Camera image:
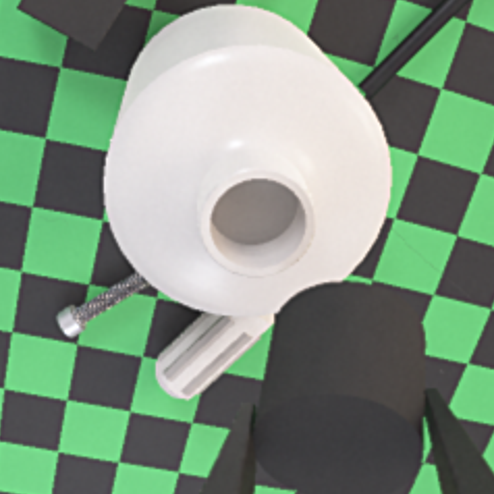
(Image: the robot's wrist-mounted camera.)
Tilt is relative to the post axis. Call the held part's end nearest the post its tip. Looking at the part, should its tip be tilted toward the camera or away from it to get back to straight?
away
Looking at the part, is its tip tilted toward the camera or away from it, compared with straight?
toward
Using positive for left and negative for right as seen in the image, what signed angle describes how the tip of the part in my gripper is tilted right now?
-17°
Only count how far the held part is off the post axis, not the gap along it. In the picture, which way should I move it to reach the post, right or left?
left
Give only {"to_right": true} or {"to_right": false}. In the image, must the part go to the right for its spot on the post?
{"to_right": false}
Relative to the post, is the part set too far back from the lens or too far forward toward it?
Too far back from the lens, 23.4 mm.
